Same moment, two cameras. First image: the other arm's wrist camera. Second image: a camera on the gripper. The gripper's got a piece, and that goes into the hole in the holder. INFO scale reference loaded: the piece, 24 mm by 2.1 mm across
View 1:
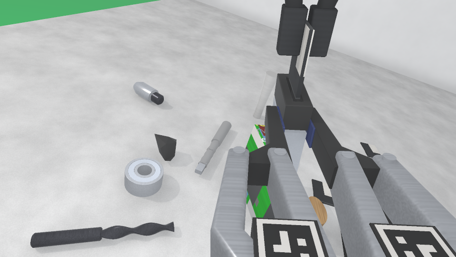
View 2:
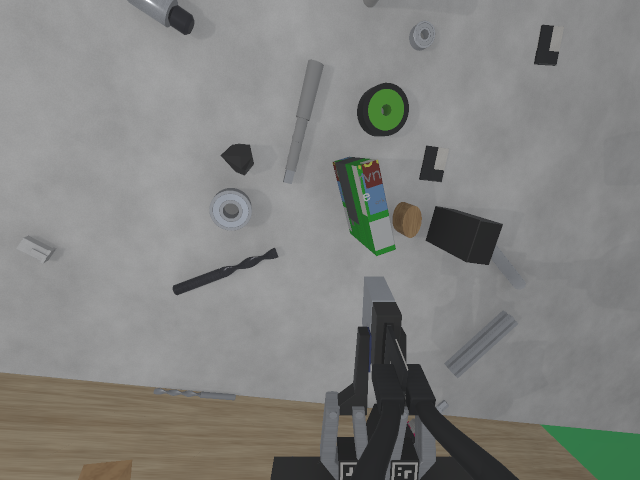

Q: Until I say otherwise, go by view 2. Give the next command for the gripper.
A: It's lined up and straight, so push it straight in.
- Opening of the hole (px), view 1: (293, 87)
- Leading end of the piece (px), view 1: (293, 87)
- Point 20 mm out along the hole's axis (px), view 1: (301, 49)
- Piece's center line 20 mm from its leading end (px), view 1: (301, 48)
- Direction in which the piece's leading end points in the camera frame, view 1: [-0.03, 0.80, 0.59]
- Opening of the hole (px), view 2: (387, 345)
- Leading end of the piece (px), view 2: (387, 345)
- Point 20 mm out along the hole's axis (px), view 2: (396, 372)
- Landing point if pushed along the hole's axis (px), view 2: (387, 344)
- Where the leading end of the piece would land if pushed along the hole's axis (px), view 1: (293, 87)
